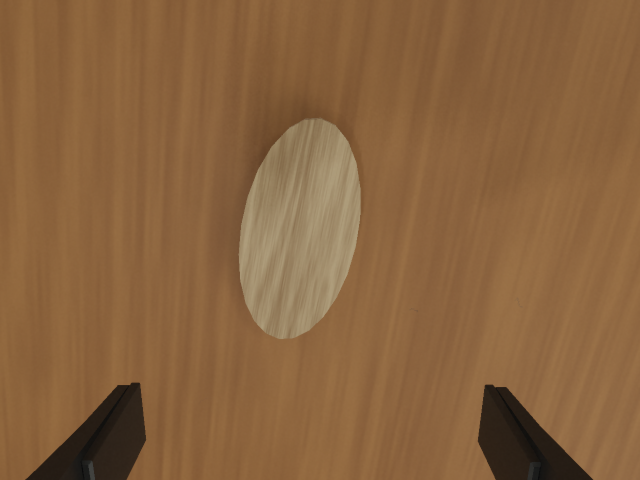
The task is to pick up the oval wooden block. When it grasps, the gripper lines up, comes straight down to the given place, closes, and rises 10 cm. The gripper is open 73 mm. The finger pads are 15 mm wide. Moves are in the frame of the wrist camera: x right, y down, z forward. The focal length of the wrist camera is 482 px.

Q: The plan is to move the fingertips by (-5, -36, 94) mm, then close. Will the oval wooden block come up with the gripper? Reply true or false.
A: false

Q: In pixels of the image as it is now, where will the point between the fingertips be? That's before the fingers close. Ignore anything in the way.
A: (303, 243)

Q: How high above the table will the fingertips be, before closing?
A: 16 mm

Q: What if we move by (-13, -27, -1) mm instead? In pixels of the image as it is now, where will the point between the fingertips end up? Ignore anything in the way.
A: (252, 288)

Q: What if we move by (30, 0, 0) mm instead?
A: (450, 411)

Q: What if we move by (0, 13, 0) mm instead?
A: (312, 472)

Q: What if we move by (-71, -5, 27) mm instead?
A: (54, 358)

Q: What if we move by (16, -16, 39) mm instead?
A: (369, 312)

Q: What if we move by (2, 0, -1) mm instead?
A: (320, 413)

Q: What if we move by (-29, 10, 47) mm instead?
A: (223, 389)
